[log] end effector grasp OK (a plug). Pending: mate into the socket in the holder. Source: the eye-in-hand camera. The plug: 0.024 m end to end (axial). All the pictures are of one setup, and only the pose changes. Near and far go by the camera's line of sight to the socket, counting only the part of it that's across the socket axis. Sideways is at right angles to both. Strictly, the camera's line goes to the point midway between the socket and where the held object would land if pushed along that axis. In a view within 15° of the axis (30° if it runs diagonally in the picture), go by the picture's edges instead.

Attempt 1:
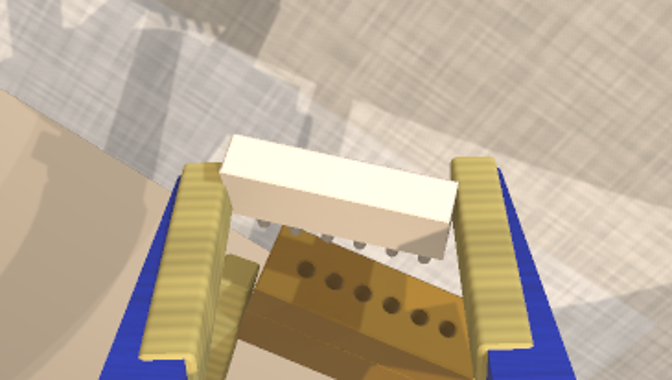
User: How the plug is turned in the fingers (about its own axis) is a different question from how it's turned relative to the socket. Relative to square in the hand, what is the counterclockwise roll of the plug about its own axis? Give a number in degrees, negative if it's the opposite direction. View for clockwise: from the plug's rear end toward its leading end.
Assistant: -15
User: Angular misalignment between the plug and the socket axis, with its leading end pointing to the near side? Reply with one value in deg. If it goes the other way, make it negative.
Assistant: -11
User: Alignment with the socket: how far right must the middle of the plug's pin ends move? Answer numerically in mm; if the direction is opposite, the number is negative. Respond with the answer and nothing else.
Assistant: +9
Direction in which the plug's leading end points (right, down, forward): [-0.03, 0.45, 0.89]

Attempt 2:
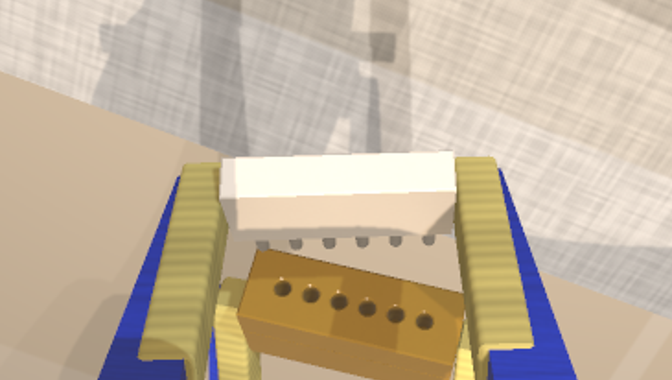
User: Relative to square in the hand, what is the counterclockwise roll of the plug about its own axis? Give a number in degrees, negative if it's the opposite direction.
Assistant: 0
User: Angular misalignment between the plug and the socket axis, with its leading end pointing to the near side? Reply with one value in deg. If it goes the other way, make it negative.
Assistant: +2
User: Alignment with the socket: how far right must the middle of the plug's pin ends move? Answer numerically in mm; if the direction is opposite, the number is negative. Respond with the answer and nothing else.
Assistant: 0
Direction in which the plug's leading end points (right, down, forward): [-0.01, 0.48, 0.88]

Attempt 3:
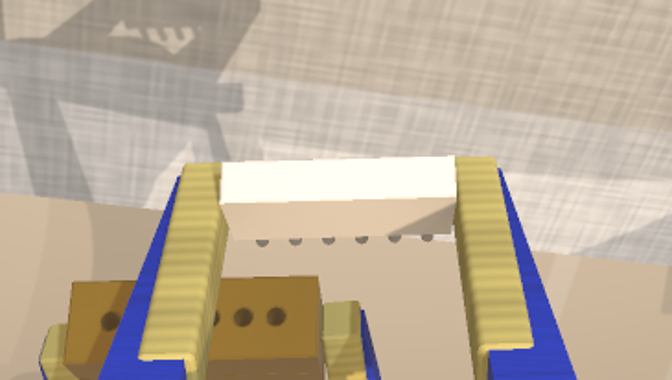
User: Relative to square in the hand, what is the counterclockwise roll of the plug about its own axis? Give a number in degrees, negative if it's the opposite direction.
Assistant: 0
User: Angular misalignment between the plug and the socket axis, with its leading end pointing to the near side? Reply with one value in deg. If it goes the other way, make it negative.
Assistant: -1
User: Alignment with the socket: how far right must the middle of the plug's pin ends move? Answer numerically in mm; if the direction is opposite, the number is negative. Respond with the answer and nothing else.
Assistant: -26
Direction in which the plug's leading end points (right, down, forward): [-0.02, 0.43, 0.90]

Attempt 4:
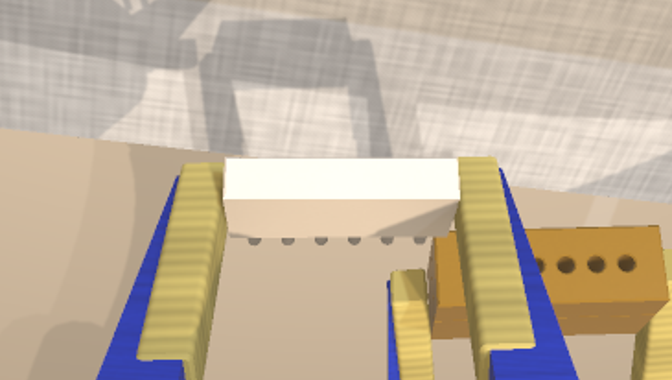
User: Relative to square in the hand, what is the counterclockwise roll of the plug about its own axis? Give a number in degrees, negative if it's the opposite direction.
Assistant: 0
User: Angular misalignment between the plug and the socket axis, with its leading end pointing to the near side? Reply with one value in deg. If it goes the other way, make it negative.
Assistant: +3
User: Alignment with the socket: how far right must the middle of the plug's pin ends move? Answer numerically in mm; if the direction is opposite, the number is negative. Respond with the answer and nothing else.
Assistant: +34
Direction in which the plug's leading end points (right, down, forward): [-0.09, 0.44, 0.90]

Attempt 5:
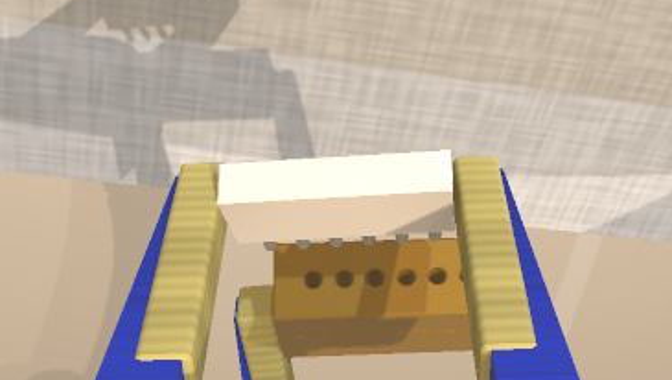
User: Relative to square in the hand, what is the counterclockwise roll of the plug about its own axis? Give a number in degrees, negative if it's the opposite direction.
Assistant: 0
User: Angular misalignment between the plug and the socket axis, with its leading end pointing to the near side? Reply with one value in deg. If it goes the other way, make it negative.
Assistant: 0
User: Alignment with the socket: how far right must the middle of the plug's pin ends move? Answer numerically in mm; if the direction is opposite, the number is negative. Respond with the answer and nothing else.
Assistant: +6
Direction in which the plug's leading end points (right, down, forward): [0.06, 0.45, 0.89]

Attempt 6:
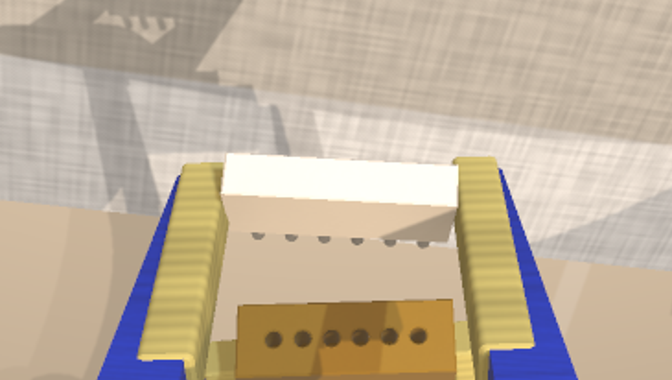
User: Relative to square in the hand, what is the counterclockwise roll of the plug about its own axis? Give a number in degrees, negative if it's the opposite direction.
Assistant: -4
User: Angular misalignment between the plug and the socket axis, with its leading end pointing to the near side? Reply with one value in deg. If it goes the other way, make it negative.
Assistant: -2
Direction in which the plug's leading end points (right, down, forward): [-0.06, 0.42, 0.90]

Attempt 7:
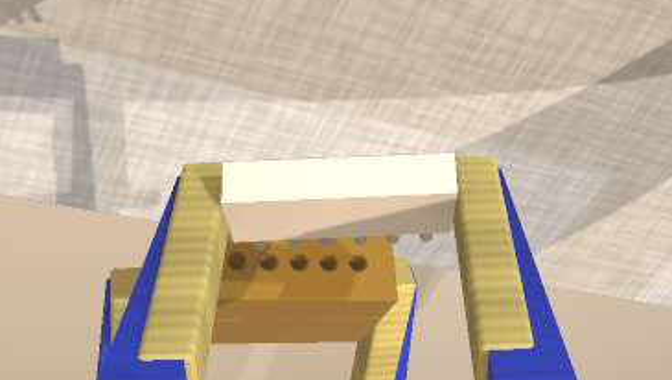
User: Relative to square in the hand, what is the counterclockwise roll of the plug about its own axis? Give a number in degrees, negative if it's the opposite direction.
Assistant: +1
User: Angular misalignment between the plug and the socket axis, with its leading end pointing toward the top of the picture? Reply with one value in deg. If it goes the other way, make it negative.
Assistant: +3
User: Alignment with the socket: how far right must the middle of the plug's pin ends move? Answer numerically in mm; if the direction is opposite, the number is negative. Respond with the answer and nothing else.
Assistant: -6
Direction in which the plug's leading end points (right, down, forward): [-0.03, 0.45, 0.89]
